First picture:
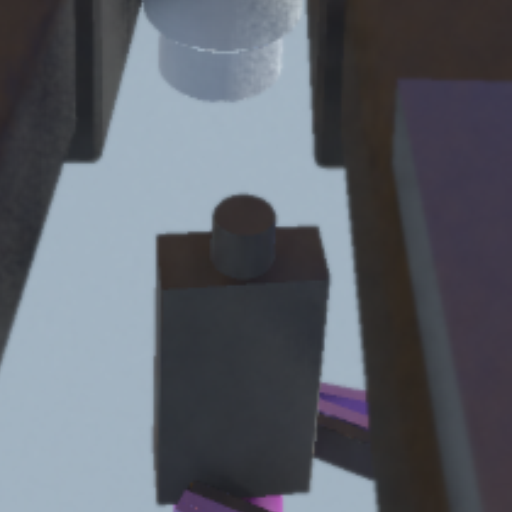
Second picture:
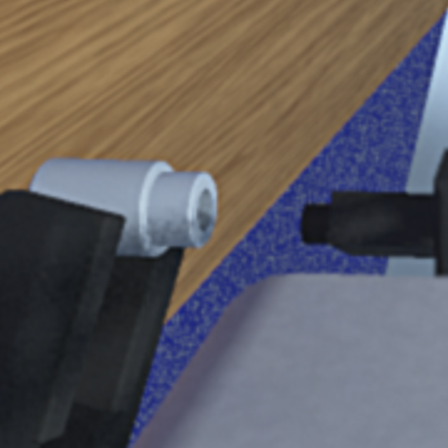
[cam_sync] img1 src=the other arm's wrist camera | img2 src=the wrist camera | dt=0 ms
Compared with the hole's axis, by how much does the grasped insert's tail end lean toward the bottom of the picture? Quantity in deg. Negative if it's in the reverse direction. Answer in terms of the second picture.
0
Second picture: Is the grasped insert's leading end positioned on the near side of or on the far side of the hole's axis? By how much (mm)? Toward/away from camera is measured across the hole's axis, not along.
Near side, 3 mm
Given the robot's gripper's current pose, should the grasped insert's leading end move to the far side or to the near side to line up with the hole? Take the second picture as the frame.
Far side
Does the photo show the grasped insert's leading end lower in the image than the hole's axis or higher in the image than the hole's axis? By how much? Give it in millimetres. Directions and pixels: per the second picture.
Lower, 2 mm
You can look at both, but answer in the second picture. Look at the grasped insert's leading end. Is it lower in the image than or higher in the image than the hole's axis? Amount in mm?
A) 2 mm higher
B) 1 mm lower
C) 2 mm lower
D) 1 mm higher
C
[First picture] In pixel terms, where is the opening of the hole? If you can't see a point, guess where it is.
(219, 67)
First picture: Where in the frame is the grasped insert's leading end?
(244, 214)
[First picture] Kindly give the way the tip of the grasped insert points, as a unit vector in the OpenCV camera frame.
[0.06, -0.88, -0.47]
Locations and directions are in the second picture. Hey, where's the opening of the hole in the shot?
(204, 209)
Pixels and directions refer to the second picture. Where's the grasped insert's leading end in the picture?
(305, 223)
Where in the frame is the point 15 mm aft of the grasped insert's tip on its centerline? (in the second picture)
(405, 226)
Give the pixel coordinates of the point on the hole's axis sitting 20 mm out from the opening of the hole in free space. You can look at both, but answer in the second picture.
(335, 213)
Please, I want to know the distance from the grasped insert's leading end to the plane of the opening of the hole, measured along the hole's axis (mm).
16 mm
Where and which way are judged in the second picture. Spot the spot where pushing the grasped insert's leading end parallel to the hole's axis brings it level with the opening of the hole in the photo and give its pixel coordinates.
(196, 220)
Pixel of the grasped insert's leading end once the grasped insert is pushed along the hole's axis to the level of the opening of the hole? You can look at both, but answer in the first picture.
(252, 79)
